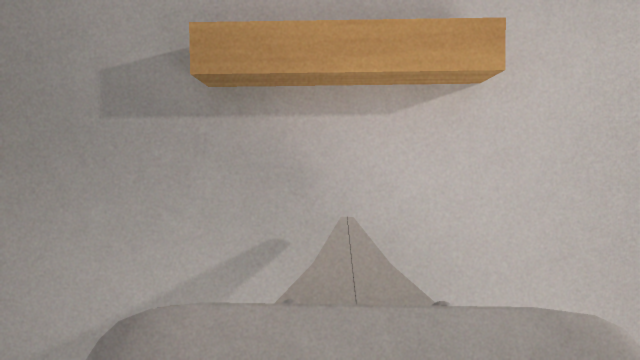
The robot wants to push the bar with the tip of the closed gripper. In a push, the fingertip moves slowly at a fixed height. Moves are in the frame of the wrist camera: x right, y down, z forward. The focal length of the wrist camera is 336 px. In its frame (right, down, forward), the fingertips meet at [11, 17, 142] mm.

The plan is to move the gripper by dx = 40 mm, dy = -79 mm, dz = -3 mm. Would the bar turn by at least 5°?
Yes

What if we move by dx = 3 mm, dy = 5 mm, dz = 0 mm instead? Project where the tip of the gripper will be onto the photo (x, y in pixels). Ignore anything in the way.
[354, 232]

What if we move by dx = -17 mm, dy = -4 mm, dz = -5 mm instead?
[305, 212]
